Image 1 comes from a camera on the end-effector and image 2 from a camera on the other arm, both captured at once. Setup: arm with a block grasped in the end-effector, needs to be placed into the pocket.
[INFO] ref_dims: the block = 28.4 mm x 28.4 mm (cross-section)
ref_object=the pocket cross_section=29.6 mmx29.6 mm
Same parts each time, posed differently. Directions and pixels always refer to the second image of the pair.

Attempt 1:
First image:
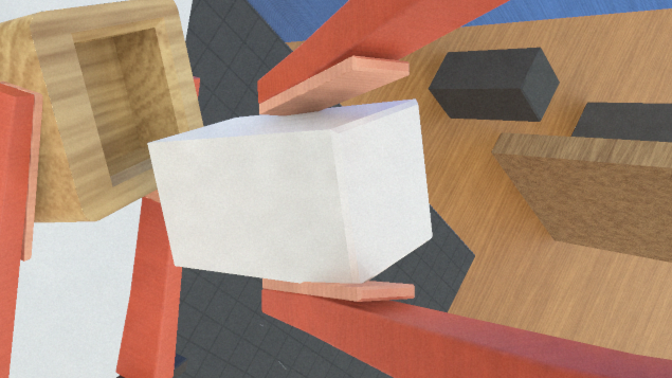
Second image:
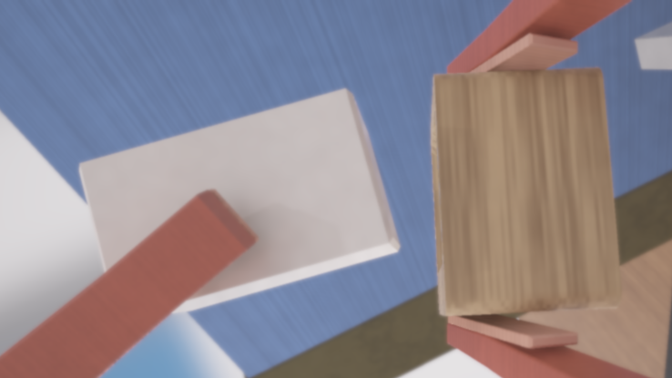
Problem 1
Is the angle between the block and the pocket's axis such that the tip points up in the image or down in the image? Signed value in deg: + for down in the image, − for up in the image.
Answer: -13
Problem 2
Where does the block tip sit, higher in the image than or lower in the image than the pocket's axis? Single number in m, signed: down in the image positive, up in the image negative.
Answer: -0.0054
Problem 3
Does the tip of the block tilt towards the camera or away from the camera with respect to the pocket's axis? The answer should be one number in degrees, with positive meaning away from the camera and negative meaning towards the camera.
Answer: 2
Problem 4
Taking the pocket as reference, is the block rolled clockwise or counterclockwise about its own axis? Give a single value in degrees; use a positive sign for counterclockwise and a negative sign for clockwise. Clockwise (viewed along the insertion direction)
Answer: -3
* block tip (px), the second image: [379, 178]
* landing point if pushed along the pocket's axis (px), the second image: [439, 175]

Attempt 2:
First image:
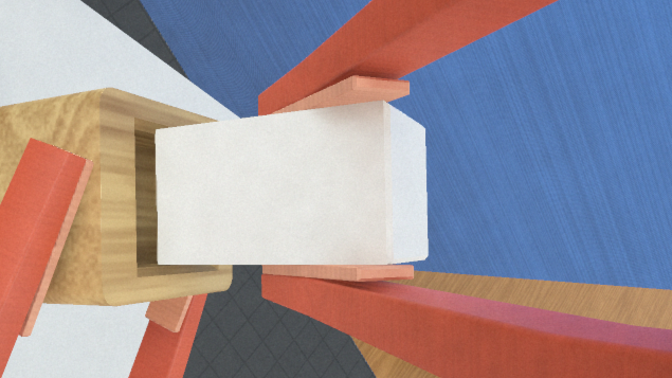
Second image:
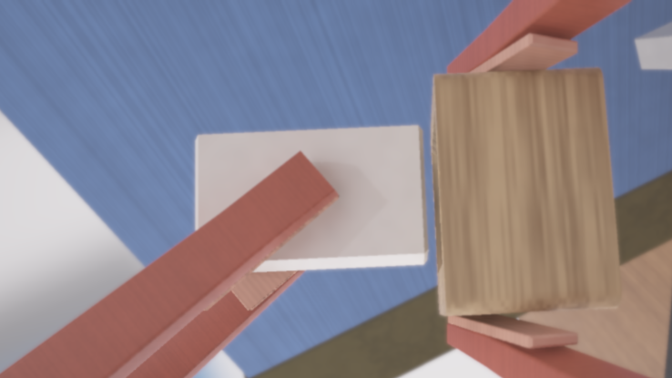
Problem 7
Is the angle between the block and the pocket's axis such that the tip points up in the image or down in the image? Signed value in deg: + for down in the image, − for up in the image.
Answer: 0
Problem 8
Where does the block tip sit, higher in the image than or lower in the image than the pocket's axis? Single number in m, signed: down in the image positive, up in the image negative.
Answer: 0.0000
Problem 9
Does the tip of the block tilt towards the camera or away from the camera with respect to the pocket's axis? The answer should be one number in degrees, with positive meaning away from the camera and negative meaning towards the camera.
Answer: 0
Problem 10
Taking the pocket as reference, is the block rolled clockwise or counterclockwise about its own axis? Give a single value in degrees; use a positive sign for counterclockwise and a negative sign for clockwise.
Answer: 0
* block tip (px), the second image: [425, 201]
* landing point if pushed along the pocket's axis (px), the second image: [436, 200]

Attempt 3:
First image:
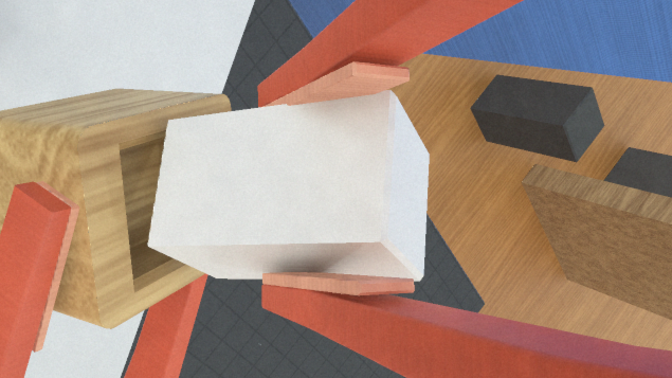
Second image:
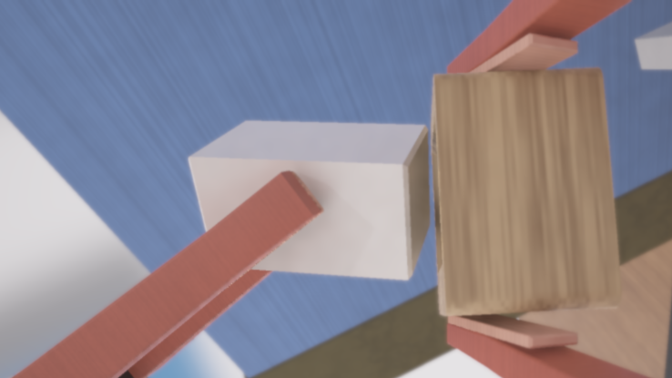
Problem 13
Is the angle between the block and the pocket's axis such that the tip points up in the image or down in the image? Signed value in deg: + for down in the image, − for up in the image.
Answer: 5
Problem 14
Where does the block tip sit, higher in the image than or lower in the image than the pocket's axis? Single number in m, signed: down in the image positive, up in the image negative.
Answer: -0.0004
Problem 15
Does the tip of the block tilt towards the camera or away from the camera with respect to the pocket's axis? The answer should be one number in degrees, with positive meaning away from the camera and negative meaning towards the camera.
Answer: -10
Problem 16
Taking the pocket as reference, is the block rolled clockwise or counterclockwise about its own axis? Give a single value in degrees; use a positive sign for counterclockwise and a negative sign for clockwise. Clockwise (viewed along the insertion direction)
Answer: -35
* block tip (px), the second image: [420, 199]
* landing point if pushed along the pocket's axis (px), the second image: [436, 198]

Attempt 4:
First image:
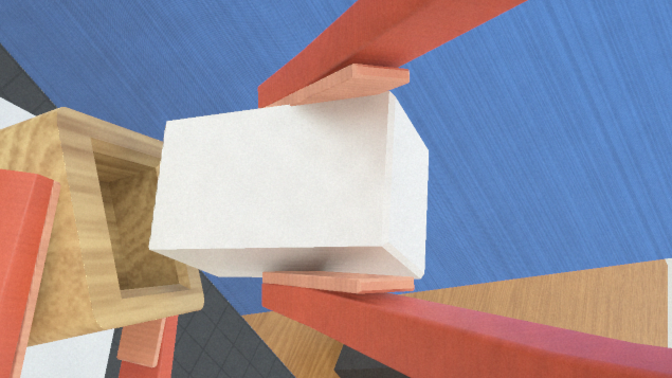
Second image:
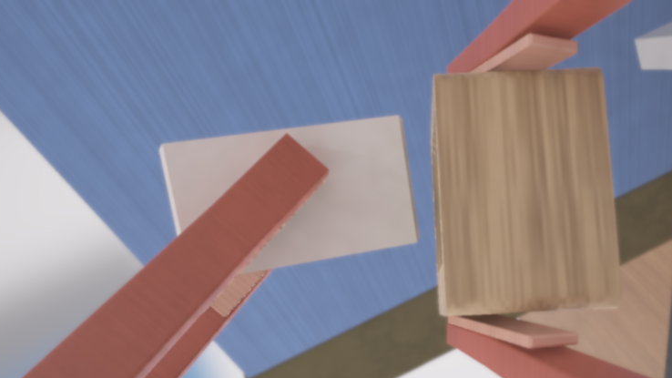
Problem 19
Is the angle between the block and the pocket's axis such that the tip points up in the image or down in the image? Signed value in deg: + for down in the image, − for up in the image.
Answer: -6
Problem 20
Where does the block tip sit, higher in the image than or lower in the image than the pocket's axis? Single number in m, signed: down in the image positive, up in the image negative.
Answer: -0.0055
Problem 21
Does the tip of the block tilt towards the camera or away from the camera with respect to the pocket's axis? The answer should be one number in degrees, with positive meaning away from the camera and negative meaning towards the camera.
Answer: 14
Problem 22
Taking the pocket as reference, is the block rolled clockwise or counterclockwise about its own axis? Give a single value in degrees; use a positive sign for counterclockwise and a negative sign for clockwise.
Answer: -14
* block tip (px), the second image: [398, 179]
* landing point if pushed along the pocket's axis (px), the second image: [434, 178]

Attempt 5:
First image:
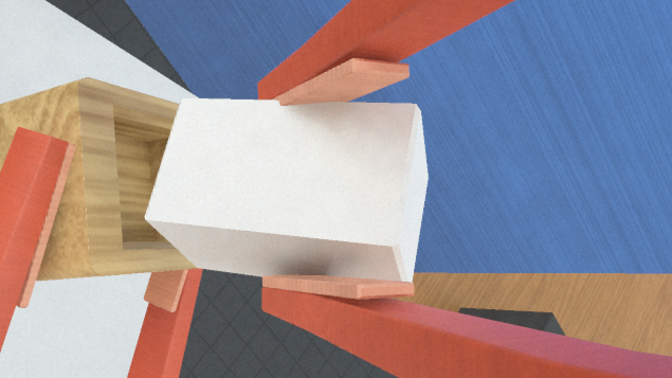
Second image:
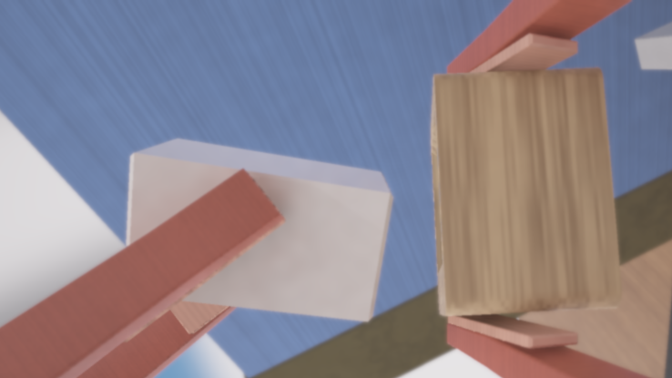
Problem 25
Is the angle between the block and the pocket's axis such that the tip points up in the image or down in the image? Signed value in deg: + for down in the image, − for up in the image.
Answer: 11
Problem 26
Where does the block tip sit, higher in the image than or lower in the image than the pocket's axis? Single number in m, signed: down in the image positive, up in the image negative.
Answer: 0.0091
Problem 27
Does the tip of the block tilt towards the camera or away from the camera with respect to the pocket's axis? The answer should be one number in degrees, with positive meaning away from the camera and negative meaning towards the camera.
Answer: 10
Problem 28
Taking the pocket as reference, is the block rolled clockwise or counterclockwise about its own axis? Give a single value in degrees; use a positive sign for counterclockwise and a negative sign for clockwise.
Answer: -23
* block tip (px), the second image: [378, 241]
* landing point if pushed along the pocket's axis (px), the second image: [438, 238]
